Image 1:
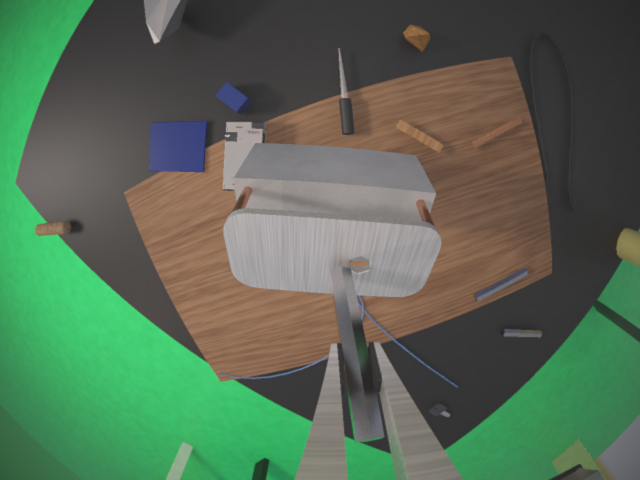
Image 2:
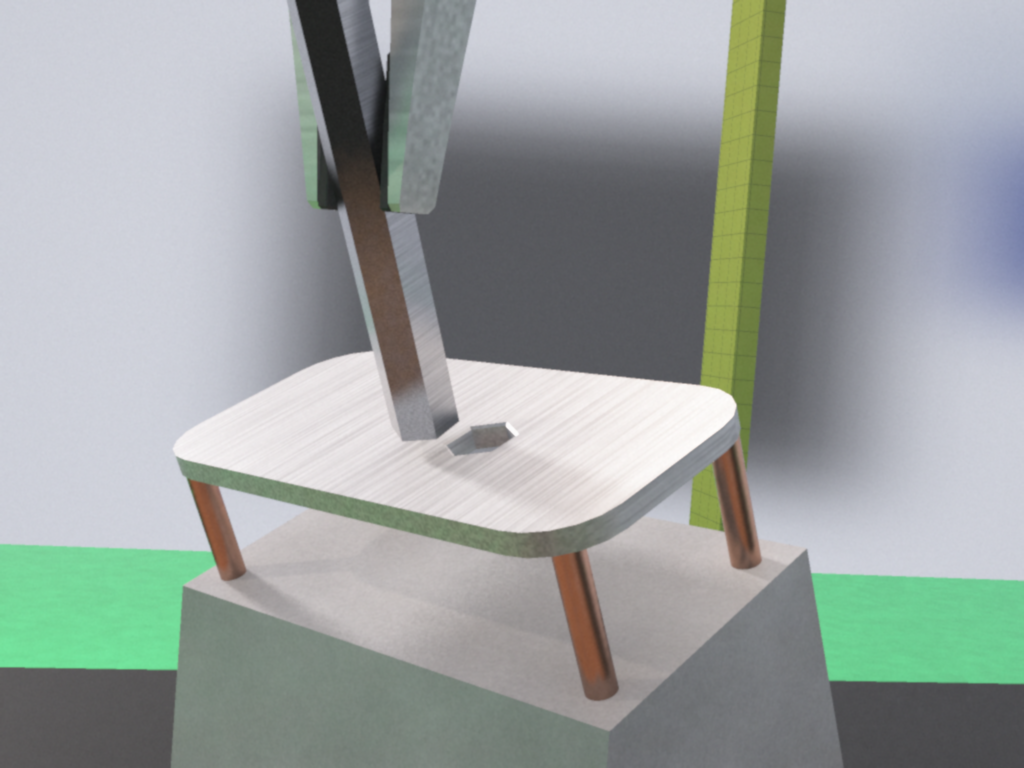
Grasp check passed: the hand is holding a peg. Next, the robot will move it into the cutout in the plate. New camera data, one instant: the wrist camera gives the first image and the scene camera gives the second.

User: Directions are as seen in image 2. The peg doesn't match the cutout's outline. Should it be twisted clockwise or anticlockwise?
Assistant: clockwise

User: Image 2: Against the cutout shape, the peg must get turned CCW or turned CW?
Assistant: CW

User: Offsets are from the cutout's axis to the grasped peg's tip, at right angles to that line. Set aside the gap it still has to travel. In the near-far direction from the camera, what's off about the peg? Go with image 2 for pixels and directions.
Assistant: It's too far from the camera.

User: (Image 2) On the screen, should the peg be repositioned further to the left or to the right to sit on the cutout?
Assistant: It should be repositioned further to the right.

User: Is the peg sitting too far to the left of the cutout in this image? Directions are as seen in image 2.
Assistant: Yes

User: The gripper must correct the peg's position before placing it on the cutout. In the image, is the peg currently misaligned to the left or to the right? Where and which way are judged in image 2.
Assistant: To the left

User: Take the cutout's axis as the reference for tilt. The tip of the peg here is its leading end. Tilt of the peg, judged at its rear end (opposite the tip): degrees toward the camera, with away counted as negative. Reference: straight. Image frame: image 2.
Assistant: 10°

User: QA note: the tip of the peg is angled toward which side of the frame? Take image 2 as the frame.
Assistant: Left
